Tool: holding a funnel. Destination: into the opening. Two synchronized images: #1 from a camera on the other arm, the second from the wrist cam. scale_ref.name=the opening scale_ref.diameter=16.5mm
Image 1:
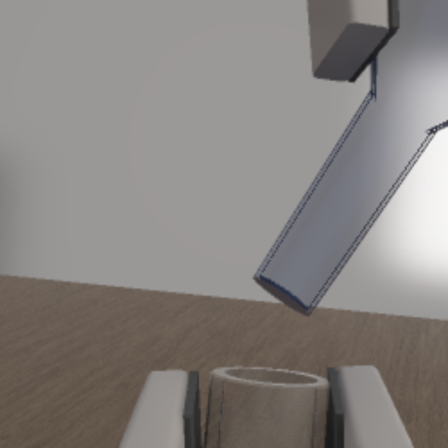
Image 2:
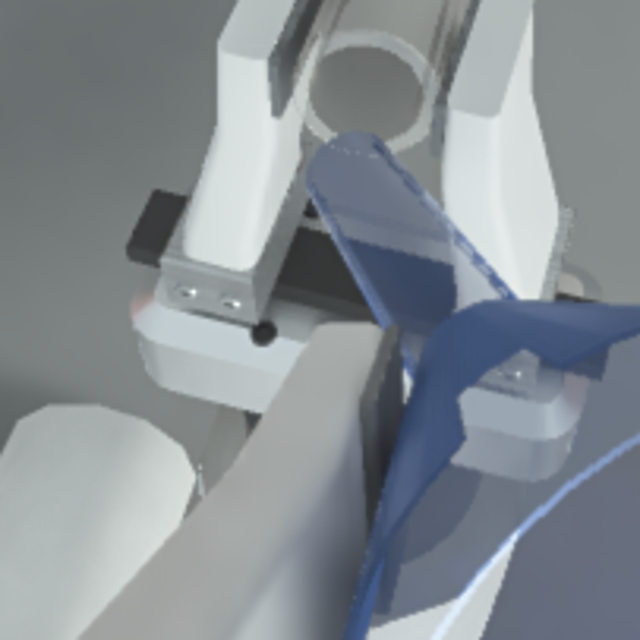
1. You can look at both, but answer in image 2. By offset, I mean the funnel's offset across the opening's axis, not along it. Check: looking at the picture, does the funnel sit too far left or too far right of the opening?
Too far right
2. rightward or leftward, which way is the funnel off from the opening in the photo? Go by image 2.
rightward
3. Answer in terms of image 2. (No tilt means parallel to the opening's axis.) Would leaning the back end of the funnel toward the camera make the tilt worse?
Yes
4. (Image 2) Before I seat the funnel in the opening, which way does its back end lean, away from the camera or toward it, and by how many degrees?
Toward the camera, by 14 degrees.
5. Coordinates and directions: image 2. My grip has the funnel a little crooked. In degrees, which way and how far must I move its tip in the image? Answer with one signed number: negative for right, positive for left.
-28°
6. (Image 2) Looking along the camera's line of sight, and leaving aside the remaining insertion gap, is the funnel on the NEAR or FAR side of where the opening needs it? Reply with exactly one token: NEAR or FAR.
FAR
